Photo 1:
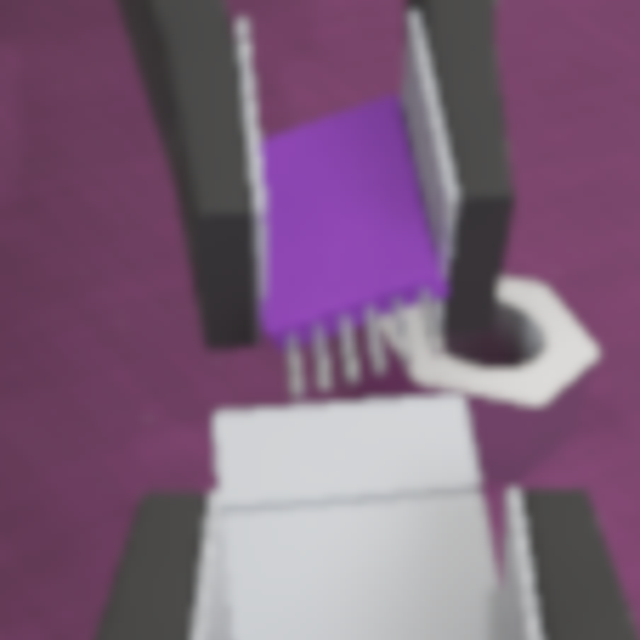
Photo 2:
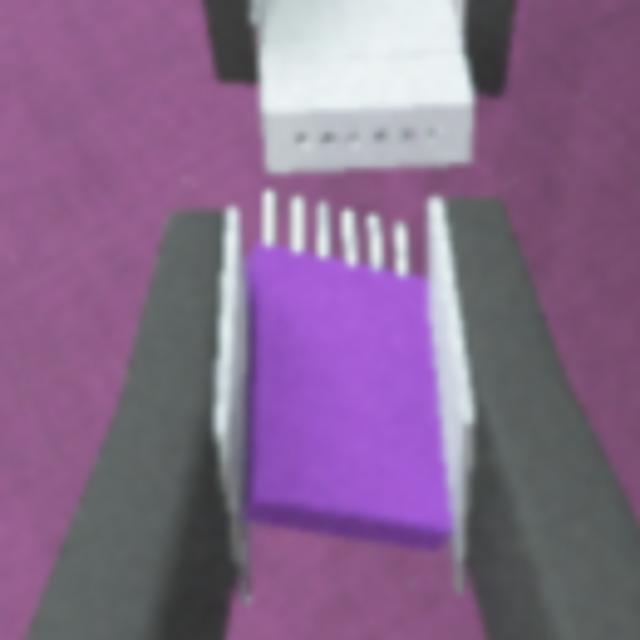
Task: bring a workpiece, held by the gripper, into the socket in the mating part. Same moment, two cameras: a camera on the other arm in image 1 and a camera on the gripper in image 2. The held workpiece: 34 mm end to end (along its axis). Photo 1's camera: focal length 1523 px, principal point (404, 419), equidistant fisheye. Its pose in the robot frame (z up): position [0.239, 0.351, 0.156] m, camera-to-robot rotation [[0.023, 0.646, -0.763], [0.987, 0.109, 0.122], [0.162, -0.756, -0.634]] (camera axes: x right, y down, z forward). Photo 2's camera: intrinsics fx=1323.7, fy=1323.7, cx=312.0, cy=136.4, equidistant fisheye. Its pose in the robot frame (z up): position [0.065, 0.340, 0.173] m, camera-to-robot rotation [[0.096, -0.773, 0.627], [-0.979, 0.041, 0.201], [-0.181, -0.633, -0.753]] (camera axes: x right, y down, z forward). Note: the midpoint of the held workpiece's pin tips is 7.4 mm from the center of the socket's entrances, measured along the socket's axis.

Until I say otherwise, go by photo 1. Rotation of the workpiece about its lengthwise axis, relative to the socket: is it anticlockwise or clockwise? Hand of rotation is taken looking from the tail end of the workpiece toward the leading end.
clockwise
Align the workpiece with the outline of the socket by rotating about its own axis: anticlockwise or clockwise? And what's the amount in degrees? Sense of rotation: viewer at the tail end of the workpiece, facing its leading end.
22° anticlockwise
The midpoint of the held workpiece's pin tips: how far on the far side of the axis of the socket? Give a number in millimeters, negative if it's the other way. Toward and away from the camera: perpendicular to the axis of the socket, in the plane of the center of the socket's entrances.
3.4
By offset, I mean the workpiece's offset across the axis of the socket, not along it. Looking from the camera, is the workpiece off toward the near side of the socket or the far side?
Far side
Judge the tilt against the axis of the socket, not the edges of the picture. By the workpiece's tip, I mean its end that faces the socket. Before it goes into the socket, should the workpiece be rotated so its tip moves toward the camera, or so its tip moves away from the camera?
It should be rotated so its tip moves away from the camera.
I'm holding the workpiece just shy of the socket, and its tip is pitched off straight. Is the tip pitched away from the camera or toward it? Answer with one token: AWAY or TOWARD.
TOWARD
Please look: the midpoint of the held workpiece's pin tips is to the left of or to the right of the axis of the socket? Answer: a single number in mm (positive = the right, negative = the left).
3.0
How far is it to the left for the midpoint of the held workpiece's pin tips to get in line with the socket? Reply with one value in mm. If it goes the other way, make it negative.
3.0
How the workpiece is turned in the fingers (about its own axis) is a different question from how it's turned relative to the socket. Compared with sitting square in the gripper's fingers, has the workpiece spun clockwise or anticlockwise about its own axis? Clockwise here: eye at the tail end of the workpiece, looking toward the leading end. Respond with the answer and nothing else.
clockwise
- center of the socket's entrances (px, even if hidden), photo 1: (338, 429)
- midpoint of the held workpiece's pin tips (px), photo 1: (366, 376)
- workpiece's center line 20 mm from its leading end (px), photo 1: (342, 222)
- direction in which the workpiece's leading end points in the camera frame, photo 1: [0.14, 0.76, -0.64]
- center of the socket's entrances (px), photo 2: (368, 137)
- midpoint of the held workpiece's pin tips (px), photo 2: (336, 211)
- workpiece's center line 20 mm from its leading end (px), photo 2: (343, 381)
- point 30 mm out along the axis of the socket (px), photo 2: (386, 359)
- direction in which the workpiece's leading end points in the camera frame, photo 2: [-0.01, -0.66, 0.75]
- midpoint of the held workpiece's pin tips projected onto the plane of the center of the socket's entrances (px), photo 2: (334, 164)
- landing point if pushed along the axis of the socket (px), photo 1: (377, 447)
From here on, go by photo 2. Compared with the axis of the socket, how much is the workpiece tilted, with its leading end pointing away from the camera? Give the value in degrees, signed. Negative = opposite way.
-6
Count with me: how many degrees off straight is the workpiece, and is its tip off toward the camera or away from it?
6 degrees, toward the camera.
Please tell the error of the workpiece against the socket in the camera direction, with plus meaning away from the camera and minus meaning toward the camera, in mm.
+3.0 mm
